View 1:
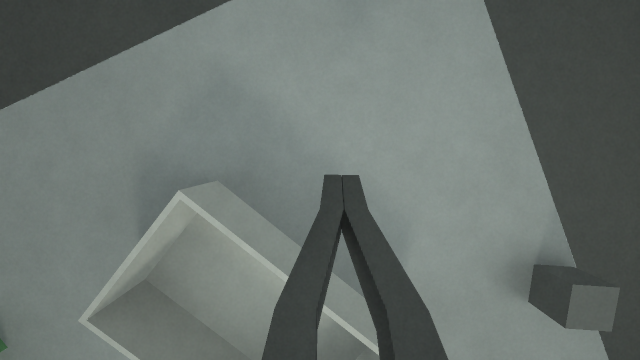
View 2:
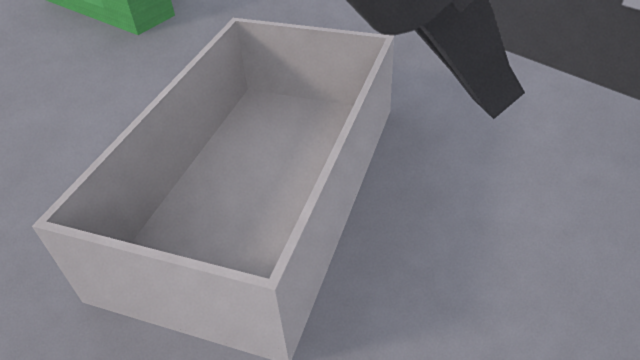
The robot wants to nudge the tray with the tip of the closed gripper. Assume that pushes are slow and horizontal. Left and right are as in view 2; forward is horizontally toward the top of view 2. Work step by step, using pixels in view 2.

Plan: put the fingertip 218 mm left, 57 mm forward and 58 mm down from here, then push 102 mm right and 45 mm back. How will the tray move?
Center of mass: (257, 165)
Path: (119, 134) to (271, 175)
The line of the push goes through the center of mass.
That leaves almost no lever to turn it.
Answer: It slides along with almost no turn.
